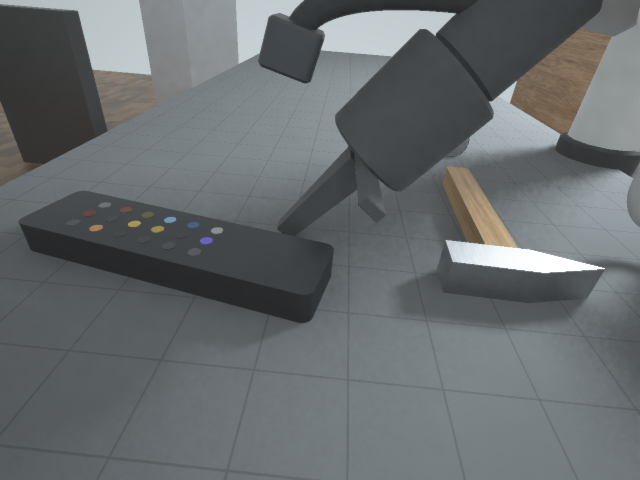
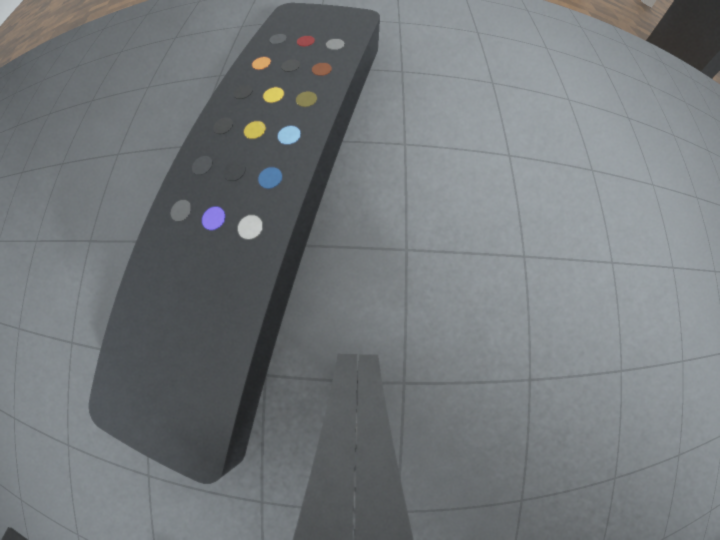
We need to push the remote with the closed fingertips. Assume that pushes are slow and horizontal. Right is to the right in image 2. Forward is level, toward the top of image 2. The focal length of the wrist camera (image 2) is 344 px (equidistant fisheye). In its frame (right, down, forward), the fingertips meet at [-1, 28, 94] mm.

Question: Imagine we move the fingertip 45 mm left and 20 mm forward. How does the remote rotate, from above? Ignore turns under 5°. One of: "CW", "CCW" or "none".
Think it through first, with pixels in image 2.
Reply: The push goes from [357, 368] to [212, 296].
In image 2, it goes mostly left.
The center of mass is at [248, 176]. Projected to the push's height, it's at [252, 183].
The push's line passes below the center of mass.
Pushing left, below the center of mass, turns it clockwise.
Answer: CW
